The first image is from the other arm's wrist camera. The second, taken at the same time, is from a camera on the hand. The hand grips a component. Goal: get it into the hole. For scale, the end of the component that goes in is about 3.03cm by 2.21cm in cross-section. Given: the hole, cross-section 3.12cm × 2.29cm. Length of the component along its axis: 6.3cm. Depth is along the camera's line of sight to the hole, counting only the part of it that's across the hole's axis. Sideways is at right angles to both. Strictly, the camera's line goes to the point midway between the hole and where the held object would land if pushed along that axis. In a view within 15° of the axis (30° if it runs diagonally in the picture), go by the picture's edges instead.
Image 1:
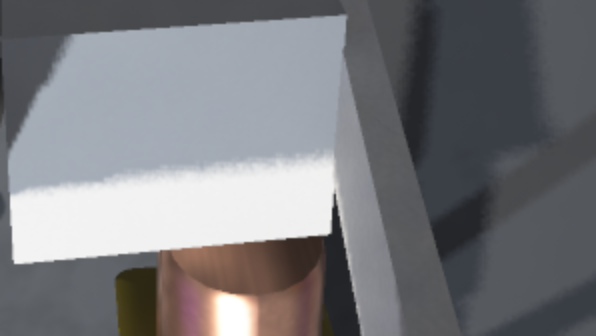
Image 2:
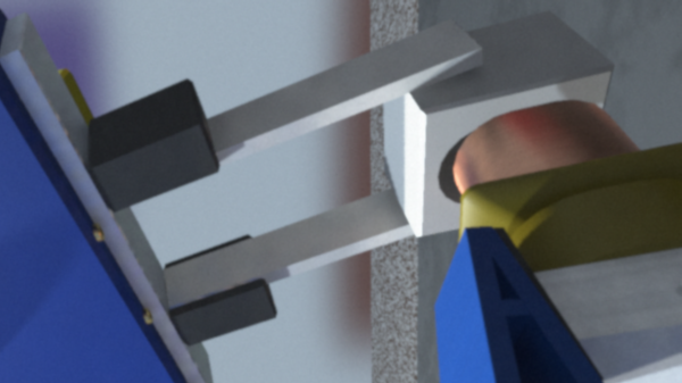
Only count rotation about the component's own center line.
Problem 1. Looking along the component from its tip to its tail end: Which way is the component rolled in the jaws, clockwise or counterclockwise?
clockwise

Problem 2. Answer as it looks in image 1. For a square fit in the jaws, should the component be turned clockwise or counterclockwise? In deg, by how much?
counterclockwise, 14.9°

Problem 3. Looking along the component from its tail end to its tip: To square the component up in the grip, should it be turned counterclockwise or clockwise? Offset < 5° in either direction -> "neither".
clockwise

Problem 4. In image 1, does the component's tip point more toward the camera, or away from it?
toward
